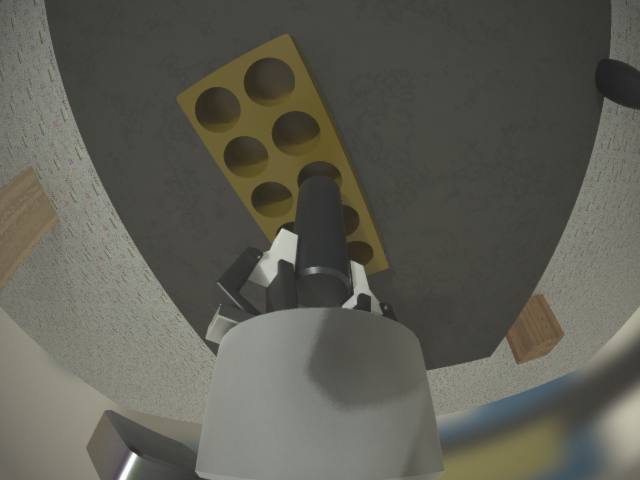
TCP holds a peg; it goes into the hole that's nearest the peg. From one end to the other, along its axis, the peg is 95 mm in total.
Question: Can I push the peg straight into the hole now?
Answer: Yes. It's lined up and straight, so slide it straight in.

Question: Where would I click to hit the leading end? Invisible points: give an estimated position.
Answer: [319, 192]

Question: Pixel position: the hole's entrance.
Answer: [319, 181]

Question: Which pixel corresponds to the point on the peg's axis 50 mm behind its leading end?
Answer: [319, 234]

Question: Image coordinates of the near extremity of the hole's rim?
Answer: [319, 160]

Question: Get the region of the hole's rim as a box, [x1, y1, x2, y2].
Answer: [297, 160, 342, 200]

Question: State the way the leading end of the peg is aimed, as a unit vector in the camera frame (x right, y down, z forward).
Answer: [0.00, -0.63, 0.77]

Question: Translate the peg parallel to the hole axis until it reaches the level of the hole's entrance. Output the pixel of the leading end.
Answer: [319, 181]
